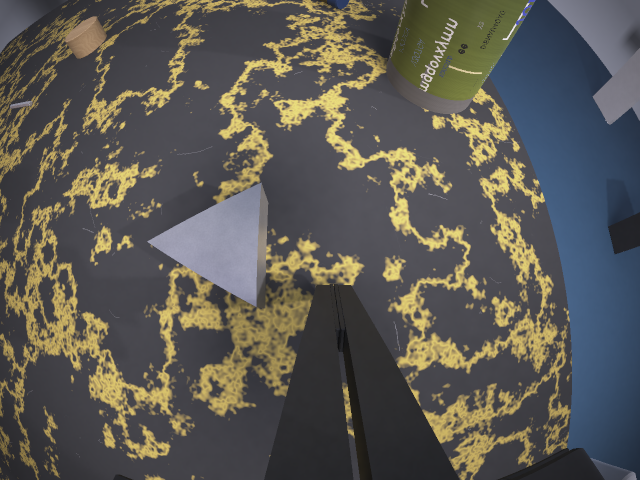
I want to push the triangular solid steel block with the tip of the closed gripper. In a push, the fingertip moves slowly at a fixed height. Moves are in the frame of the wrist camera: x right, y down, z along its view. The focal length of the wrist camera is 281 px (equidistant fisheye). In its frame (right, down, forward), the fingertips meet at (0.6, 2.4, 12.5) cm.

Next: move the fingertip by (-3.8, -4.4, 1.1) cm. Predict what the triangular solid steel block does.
It slides, and turns counterclockwise by about 15° (seen from above).

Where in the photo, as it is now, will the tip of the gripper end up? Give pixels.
(255, 200)

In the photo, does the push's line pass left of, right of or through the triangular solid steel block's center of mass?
Right of it
